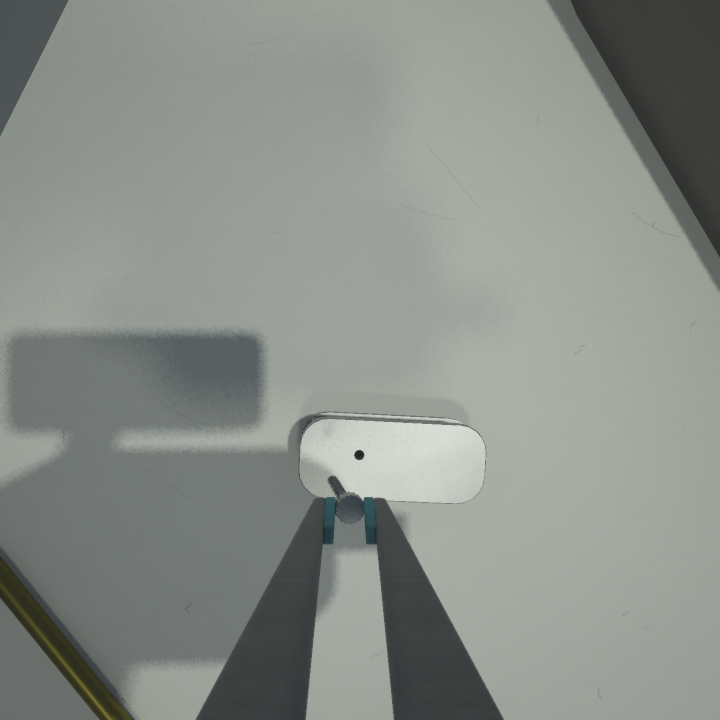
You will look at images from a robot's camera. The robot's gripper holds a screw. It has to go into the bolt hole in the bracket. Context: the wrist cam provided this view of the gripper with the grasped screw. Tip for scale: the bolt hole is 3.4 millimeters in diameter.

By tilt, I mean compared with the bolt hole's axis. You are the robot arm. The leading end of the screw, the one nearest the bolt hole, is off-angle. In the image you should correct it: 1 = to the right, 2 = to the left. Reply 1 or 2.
1

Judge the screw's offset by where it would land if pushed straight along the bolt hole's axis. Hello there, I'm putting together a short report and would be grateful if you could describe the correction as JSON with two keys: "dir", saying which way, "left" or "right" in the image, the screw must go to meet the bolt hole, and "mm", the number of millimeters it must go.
{"dir": "right", "mm": 9.5}

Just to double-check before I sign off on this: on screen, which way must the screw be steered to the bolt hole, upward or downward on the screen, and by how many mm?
Upward, 2.2 mm

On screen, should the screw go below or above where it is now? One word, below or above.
above

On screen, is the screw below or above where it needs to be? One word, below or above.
below

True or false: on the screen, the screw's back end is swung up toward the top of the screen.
False

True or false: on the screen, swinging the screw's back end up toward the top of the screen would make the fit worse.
False
